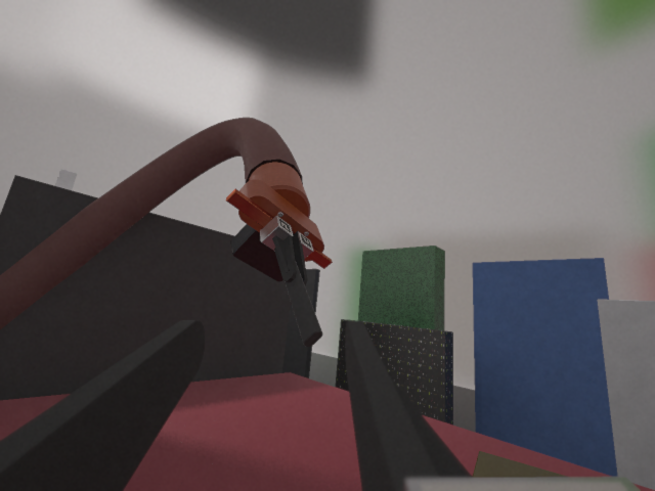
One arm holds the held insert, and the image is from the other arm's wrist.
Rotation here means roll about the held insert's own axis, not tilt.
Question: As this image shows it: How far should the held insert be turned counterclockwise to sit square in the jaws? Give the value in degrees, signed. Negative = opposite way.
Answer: -2
